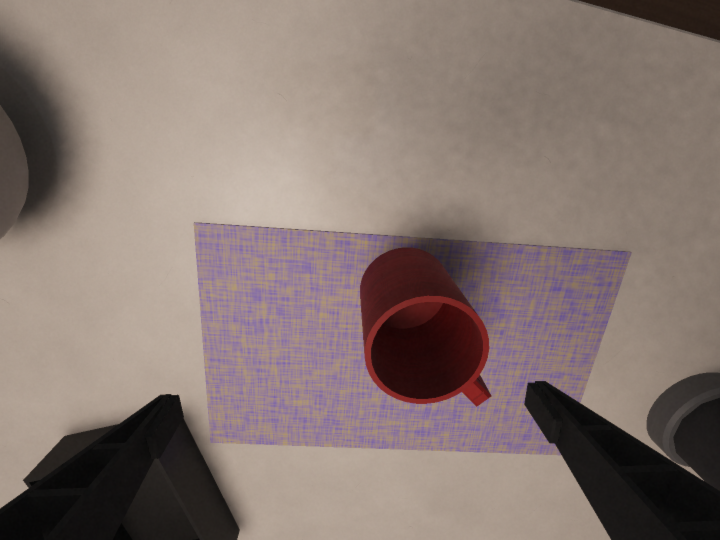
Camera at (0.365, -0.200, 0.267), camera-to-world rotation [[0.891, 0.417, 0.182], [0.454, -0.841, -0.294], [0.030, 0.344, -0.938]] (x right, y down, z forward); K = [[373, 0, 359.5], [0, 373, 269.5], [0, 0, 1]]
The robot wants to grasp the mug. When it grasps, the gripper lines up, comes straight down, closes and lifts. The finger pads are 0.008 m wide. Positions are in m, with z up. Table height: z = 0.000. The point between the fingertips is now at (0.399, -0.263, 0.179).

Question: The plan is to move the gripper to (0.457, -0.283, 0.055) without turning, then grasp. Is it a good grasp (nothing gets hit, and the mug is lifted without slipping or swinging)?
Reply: Yes
